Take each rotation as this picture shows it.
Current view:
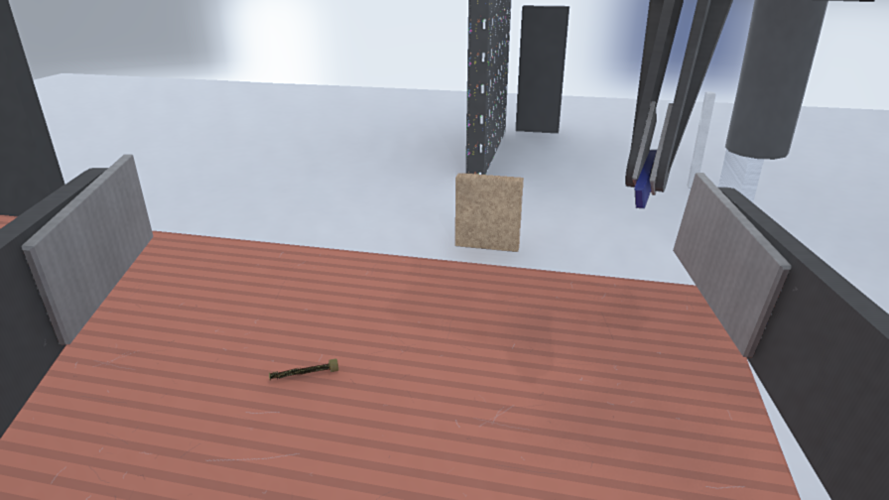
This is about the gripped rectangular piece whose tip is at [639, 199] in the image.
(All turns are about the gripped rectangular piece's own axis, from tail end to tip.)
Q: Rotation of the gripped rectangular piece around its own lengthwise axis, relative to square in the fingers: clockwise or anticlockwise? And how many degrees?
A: 9° anticlockwise
